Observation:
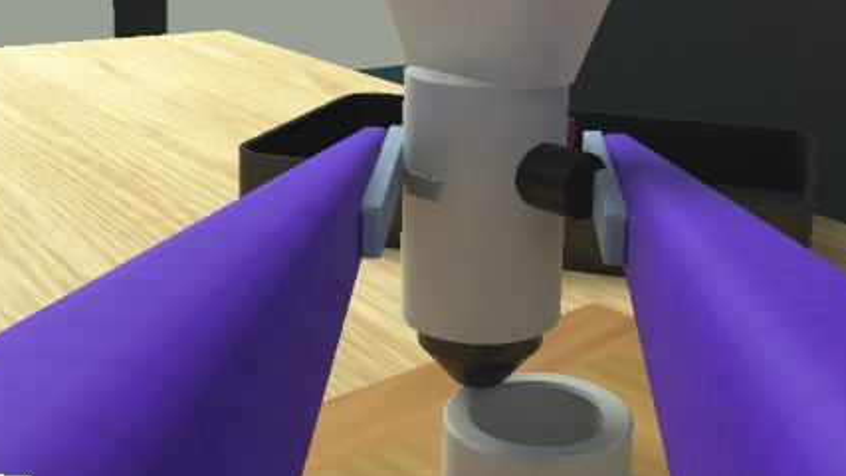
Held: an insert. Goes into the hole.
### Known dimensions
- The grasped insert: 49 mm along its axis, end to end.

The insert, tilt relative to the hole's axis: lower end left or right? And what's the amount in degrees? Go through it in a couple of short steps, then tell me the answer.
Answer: Lower end at (478, 377)
30 mm back along its center line: (485, 106)
If it were straight, that would be at (485, 106)
The difference has a component of 0.0 px left
At about 9.52 px/mm, that's 0.0 / 9.52 = 0.0 mm
Its upper end leans asin(0.0 / 30) = 0° that way
Final answer: 0 degrees
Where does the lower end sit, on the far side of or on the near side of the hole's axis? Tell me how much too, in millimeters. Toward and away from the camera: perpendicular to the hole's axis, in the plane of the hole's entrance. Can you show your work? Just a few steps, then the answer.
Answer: Lower end at (478, 377), hole at (538, 411)
Gap along the axis ≈ 0.9 mm
Pushed straight in, it lands at (478, 384)
Its miss has a component of 25.0 px to the far side
Scale that way ≈ 4.28 px/mm
Offset = 25.0 / 4.28 = 5.8 mm
Final answer: far side, 5.8 mm
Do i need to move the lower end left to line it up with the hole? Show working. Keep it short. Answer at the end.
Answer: Lower end at (478, 377), hole at (538, 411)
Gap along the axis ≈ 0.9 mm
Pushed straight in, it lands at (478, 384)
Its miss has a component of 60.1 px left
Scale that way ≈ 9.42 px/mm
Offset = 60.1 / 9.42 = 6.4 mm
Final answer: no
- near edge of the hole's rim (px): (538, 444)
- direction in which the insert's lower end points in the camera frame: [-0.02, 0.99, 0.14]
